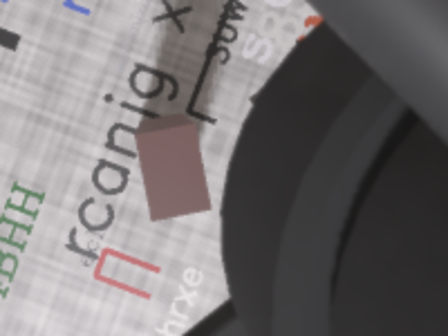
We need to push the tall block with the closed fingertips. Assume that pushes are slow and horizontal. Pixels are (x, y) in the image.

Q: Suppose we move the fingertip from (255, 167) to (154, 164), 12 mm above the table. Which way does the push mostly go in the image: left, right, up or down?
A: left

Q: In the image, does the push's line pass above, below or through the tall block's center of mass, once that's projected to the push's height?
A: Below it

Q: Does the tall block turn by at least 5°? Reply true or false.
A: true
